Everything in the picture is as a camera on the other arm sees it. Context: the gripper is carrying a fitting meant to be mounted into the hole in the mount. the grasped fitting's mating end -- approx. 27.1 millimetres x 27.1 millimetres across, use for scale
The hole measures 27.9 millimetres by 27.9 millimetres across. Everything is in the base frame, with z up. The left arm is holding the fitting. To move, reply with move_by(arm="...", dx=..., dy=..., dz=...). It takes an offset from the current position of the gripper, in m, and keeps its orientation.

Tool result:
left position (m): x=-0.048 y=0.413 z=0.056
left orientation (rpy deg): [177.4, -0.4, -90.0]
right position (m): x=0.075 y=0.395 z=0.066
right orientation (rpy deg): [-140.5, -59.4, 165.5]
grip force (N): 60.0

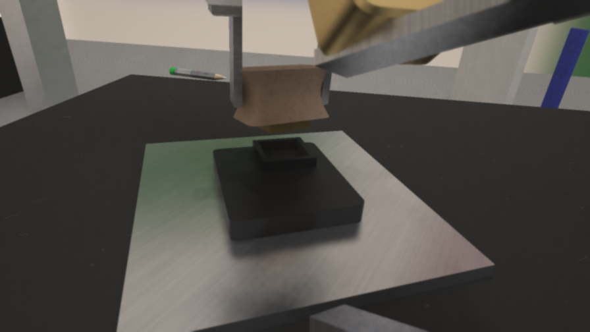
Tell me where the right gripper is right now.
x=0.075 y=0.395 z=0.066
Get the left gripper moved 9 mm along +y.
move_by(arm="left", dx=0.000, dy=0.009, dz=0.000)
